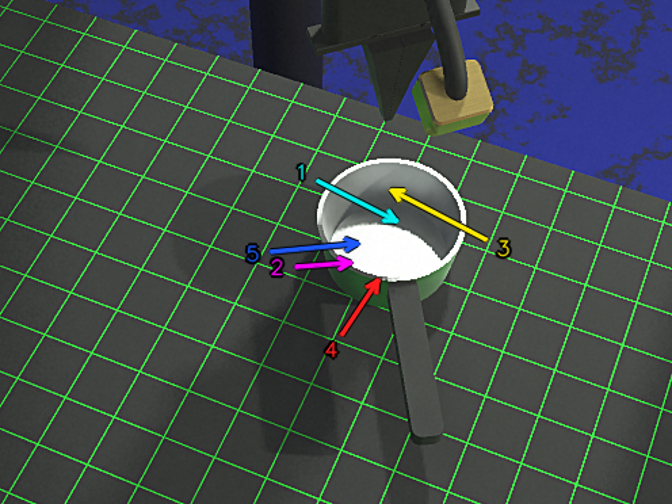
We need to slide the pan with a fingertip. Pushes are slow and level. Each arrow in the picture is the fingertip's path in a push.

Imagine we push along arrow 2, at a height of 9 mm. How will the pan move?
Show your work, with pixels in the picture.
The push goes from (296, 266) to (350, 262).
In the picture, it goes mostly right.
The center of mass is at (391, 251). Projected to the push's height, it's at (390, 259).
The push's line passes through the center of mass.
Pushing right, through the center of mass, slides it with almost no turn.
Answer: It slides along with almost no turn.
